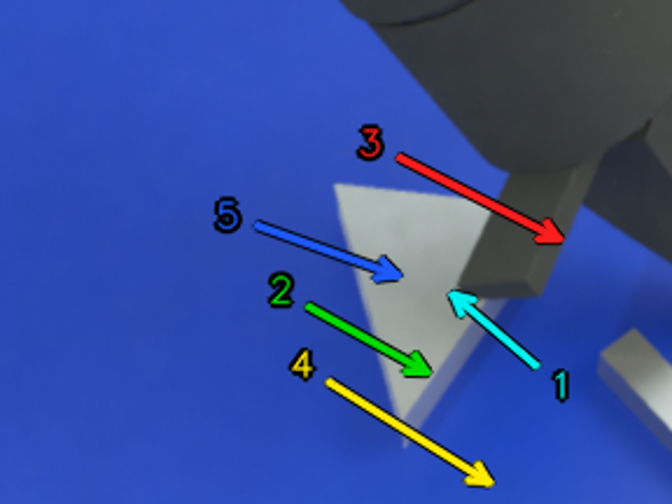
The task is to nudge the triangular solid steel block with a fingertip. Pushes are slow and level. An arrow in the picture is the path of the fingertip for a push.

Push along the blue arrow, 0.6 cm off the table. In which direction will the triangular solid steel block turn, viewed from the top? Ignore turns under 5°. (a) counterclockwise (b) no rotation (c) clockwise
c
